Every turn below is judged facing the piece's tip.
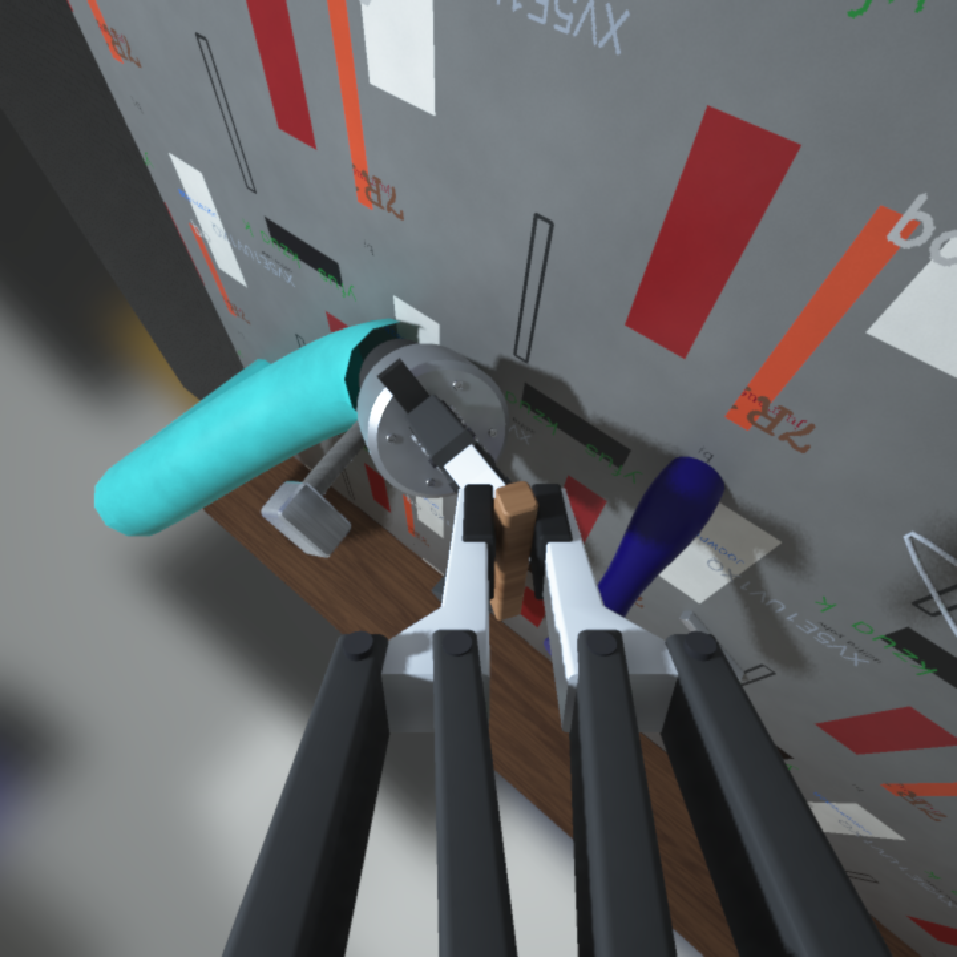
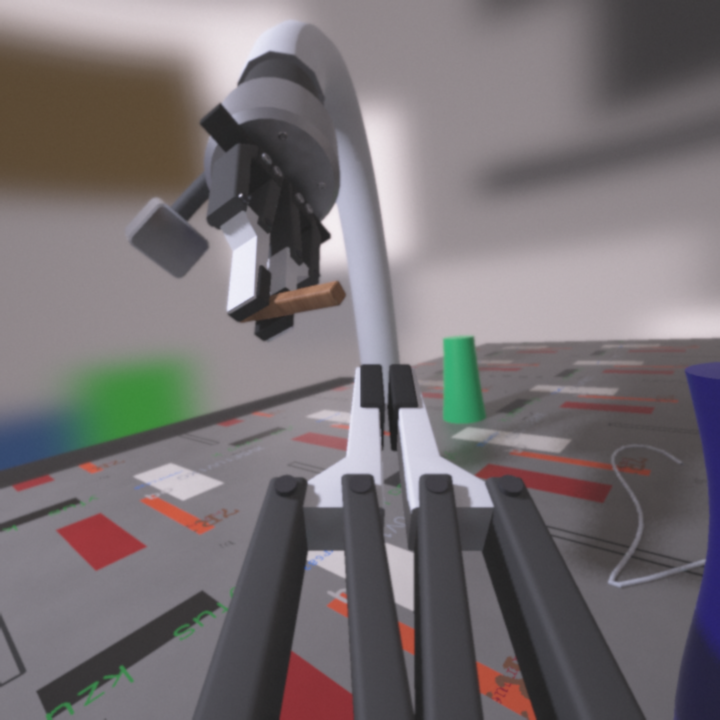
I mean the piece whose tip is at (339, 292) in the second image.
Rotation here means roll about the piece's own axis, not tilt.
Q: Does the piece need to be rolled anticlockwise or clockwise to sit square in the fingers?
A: Anticlockwise
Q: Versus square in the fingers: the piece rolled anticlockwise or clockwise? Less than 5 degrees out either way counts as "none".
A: Clockwise
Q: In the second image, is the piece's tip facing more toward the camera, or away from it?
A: Toward
